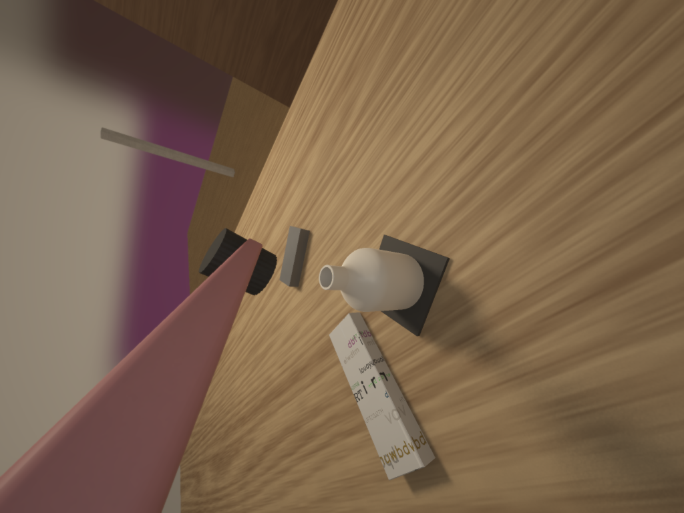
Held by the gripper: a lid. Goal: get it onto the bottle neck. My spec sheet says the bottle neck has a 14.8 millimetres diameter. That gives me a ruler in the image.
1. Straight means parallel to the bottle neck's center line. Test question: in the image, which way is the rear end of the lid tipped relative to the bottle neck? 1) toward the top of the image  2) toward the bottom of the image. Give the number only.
1
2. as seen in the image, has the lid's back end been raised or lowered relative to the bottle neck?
it's been raised.
